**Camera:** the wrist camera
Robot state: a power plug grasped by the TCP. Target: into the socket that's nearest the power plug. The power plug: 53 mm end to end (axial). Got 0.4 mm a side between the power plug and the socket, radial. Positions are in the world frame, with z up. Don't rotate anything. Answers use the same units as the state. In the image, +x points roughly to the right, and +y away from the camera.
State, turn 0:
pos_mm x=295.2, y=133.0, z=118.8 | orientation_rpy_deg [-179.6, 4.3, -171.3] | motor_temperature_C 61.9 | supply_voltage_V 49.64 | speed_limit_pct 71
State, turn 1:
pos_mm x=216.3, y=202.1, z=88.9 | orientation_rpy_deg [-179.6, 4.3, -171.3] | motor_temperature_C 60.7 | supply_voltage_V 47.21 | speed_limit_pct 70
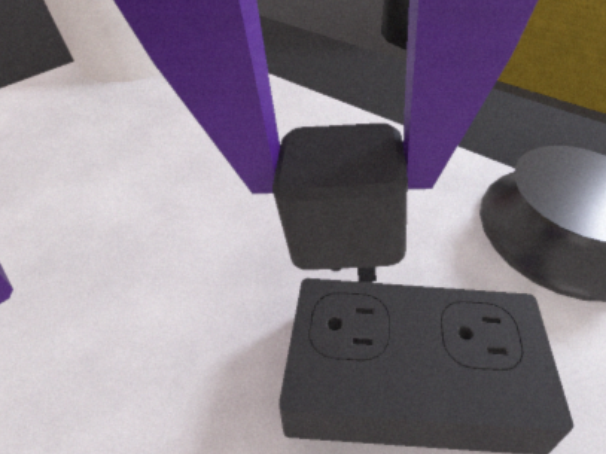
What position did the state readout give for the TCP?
x=216.3, y=202.1, z=88.9

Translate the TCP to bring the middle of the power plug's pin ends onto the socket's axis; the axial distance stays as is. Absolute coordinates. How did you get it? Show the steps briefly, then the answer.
Now at x=216.3, y=202.1, z=88.9
Move by x=1.2, y=-8.2, z=0.0
x: 216.3 + 1.2 = 217.5
y: 202.1 - 8.2 = 193.9
z: 88.9 + 0.0 = 88.9
Final answer: x=217.5, y=193.9, z=88.9

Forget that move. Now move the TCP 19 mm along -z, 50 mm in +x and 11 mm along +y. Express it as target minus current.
x=50.0, y=11.0, z=-19.0

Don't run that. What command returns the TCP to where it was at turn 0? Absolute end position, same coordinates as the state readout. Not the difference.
x=295.2, y=133.0, z=118.8
